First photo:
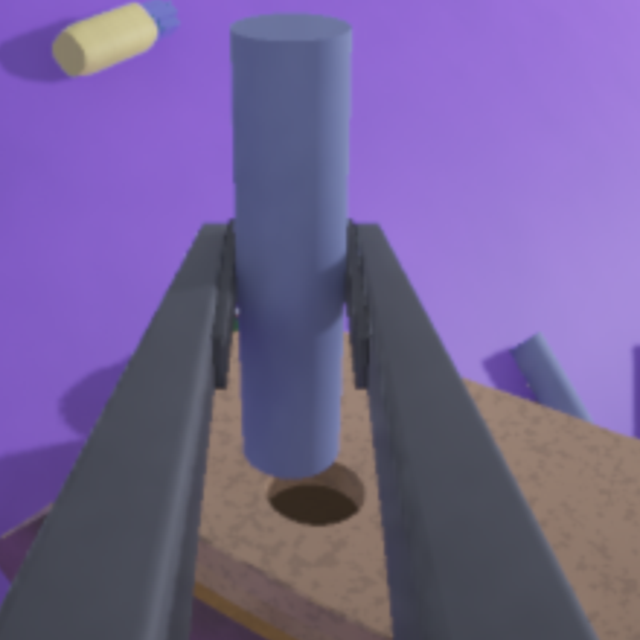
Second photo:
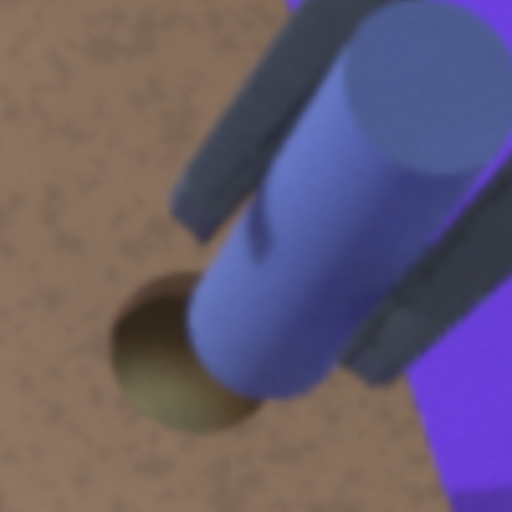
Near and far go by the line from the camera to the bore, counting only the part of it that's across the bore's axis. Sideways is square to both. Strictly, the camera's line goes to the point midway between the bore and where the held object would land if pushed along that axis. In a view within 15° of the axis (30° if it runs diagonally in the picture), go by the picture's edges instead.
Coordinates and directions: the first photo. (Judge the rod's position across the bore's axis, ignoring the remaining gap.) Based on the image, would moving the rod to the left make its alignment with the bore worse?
Yes
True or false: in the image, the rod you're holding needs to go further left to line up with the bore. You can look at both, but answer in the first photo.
False
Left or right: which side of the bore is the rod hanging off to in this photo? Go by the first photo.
left
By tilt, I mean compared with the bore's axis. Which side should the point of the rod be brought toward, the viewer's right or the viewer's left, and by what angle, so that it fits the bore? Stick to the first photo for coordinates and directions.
The viewer's left, 3°
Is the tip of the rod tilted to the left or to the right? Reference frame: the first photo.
The tip is tilted to the right.
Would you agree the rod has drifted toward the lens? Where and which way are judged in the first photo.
Yes
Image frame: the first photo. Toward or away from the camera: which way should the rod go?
Away from the camera
